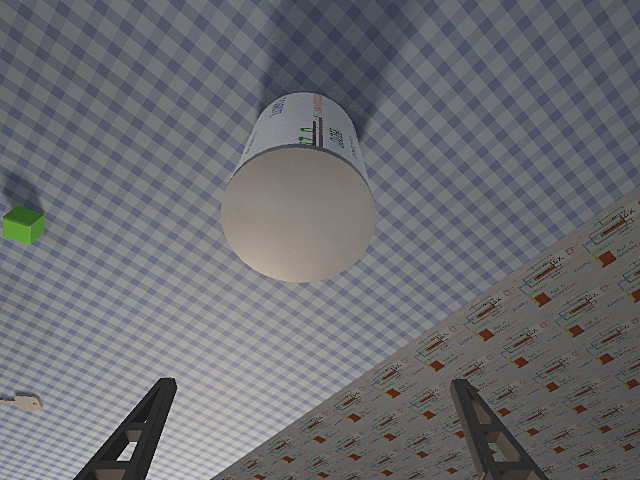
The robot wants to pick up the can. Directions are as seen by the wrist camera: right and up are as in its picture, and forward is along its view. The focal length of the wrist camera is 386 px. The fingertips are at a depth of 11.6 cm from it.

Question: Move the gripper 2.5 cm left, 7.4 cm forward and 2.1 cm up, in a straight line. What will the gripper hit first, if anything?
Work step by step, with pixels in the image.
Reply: Path of the gripper's tip: [314, 383] to [265, 284]
Height above the table: 19.6 cm to 12.2 cm
Nothing is in the way.
Answer: Nothing
